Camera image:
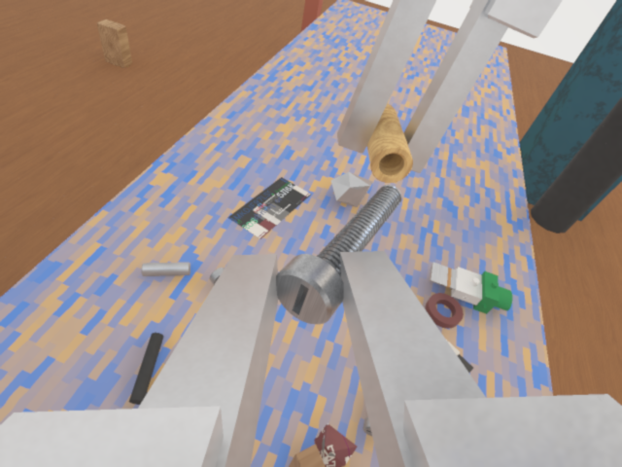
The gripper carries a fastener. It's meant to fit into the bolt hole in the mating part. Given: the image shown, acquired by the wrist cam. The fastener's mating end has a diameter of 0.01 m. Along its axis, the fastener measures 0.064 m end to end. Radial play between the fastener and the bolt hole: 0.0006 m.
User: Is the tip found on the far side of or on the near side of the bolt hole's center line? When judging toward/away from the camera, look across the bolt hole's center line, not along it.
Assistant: Near side
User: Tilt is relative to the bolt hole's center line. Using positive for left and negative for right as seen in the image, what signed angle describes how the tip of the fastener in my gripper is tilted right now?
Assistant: -27°
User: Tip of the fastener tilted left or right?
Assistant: Right
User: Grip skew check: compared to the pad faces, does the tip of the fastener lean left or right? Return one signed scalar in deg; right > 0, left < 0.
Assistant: +33
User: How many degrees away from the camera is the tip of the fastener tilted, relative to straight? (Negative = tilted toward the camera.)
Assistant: 14°
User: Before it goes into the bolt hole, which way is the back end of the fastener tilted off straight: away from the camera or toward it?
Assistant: The back end is tilted 14° toward the camera.
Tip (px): [390, 195]
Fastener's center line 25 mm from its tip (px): [362, 227]
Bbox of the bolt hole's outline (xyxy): [379, 154, 404, 176]
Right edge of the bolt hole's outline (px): [404, 162]
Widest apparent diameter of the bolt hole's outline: 26 px
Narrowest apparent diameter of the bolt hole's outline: 22 px
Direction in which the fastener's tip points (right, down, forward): [0.53, -0.51, 0.68]
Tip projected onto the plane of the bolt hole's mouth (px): [383, 164]
